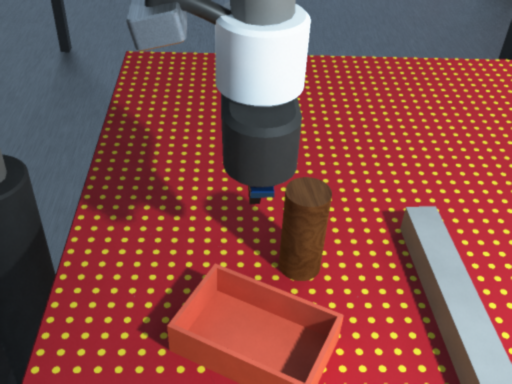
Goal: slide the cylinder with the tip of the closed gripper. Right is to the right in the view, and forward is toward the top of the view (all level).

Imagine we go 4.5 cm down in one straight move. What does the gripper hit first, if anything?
Nothing
